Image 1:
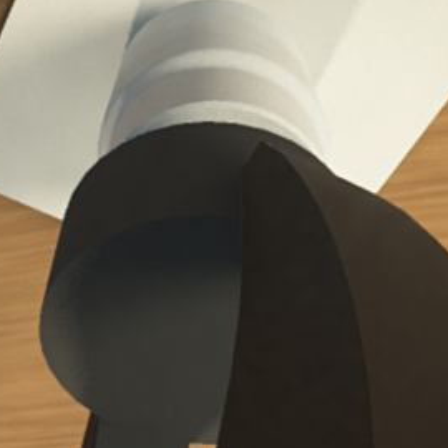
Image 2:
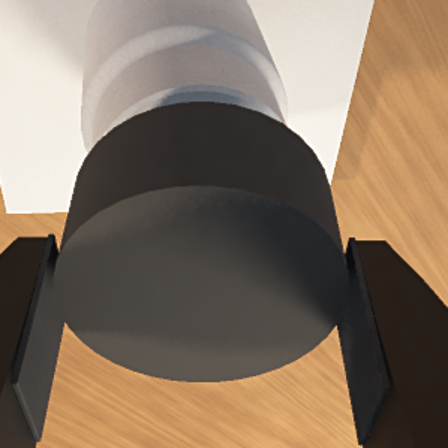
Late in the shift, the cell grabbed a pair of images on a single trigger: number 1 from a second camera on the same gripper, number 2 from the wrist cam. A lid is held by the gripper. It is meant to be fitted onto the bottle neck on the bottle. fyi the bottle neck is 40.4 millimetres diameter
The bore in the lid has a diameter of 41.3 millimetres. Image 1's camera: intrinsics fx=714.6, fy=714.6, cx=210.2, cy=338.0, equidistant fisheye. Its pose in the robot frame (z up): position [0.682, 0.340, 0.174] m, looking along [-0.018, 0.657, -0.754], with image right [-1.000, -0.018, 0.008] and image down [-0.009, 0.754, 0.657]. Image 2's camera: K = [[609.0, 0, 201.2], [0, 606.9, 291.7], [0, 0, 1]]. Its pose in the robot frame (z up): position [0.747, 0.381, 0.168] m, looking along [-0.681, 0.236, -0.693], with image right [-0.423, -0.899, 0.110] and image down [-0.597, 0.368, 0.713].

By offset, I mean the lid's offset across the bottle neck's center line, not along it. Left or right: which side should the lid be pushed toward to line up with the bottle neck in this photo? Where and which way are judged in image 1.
right
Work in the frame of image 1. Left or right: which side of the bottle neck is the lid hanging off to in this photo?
left
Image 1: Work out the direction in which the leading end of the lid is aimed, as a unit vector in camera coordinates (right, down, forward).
[0.01, -0.74, 0.67]
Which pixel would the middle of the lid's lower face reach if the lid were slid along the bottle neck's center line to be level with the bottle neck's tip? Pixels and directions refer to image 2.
(195, 178)
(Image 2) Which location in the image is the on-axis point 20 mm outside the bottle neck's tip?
(207, 251)
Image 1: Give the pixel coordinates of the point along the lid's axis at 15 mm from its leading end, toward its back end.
(209, 318)
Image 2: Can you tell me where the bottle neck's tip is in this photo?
(195, 183)
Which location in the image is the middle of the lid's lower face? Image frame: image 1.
(210, 248)
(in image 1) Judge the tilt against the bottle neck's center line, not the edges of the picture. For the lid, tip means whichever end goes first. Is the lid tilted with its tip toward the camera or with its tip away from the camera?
It's tilted 7° with its tip toward the camera.
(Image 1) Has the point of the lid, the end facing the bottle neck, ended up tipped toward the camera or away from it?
Toward the camera
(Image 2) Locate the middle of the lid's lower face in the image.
(202, 214)
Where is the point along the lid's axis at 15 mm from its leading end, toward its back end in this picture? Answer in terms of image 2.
(201, 275)
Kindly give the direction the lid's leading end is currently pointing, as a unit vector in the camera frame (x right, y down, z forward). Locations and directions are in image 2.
[0.01, -0.74, 0.67]
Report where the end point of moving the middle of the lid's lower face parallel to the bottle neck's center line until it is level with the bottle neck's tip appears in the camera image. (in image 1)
(209, 210)
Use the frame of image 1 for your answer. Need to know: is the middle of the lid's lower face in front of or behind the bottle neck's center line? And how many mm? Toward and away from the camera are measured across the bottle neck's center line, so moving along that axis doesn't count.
1 mm in front
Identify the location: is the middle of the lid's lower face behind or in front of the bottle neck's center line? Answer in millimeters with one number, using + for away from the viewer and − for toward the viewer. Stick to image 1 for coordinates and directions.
-1
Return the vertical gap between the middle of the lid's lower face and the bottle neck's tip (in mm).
11
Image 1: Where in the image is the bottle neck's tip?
(216, 213)
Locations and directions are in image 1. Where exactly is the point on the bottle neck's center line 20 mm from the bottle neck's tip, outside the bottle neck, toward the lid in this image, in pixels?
(218, 284)
